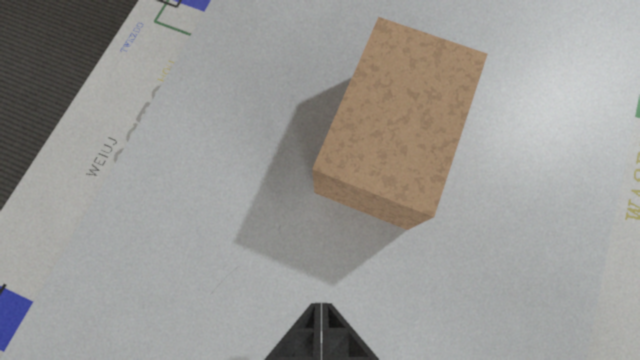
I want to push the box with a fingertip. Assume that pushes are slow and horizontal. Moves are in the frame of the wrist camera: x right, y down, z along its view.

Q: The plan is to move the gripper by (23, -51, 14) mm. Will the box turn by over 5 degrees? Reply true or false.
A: false

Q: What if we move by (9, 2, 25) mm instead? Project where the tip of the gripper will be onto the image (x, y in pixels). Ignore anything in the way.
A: (341, 296)

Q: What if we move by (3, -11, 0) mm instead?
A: (328, 285)

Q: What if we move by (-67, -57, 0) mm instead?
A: (144, 161)
